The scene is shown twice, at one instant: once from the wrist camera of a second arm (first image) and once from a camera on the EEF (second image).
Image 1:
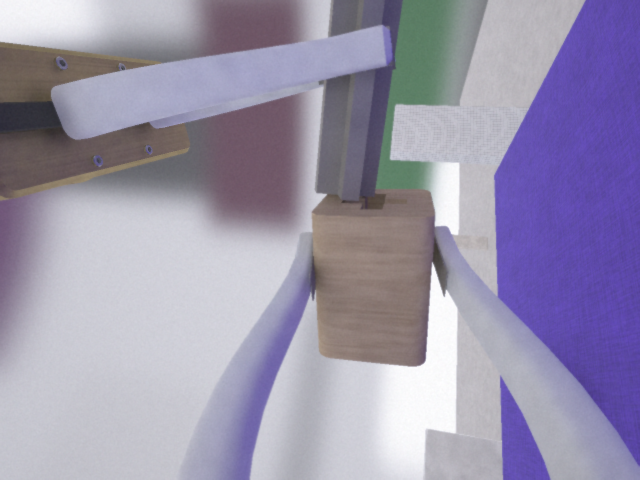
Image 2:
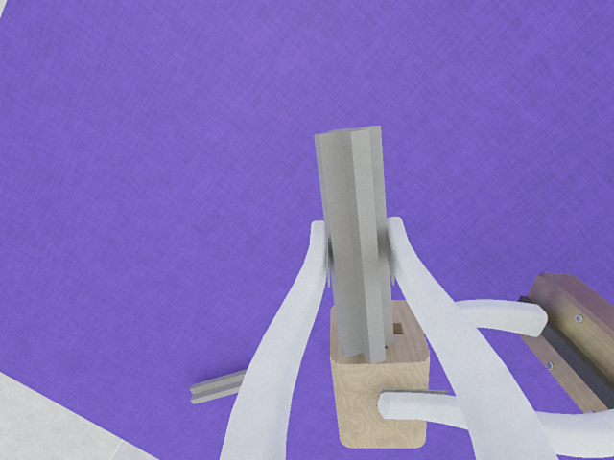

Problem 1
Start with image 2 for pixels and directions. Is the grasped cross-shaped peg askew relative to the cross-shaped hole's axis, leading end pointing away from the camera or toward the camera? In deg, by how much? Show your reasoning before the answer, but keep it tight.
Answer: If it were straight, the grasped cross-shaped peg would be seen about 45° from end-on
It's seen about 53° from end-on
Its back end leans 53 - 45 = 8° away from the camera, so its leading end points toward the camera
Final answer: Toward, 8°
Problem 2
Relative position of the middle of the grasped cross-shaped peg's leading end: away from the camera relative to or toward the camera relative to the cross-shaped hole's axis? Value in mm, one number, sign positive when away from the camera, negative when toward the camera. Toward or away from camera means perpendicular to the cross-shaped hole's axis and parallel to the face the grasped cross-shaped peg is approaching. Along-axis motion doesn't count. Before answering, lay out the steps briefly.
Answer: Image 2: leading end at [366, 346], cross-shaped hole at [376, 329]
Image 1: leading end at [344, 193], cross-shaped hole at [374, 200]
Let g be the gap along the axis, d the offset away from image 2's camera, and s the offset to the right in image 2
s ≈ -4.8 mm
In image 2 it looks -7.7 mm out along the axis: 0.74 g + 0.68 d + 0.01 s = -7.7
In image 1 it looks -12.5 mm across the axis (right is positive): 0.99 d - 0.14 s = -12.5
Solving: g = 1.9 mm, d = -13.3 mm
Final answer: -13.3
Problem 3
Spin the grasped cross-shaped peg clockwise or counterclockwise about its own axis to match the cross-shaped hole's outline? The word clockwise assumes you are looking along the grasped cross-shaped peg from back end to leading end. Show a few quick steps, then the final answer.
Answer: Across its leading end, its midline runs from [342, 353] to [390, 339]
Matched to the cross-shaped hole, that would run from [340, 347] to [393, 344]
So it's rolled about 20° counterclockwise
Final answer: Clockwise
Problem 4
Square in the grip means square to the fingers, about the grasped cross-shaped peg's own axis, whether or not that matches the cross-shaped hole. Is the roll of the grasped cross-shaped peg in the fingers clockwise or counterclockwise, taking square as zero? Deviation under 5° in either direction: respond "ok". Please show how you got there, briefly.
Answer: Across its leading end, its midline runs from [342, 353] to [390, 339]
Square in the fingers, that would run from [340, 347] to [393, 344]
So it's rolled about 20° counterclockwise
Final answer: Counterclockwise
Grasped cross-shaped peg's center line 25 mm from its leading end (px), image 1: [351, 131]
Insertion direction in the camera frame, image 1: [0.04, 0.94, 0.34]
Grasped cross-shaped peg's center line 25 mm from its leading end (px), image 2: [362, 299]
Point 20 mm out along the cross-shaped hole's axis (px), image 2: [374, 297]
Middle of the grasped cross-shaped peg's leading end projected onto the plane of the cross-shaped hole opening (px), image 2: [367, 349]
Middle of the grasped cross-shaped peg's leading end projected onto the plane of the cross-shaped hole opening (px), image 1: [344, 197]
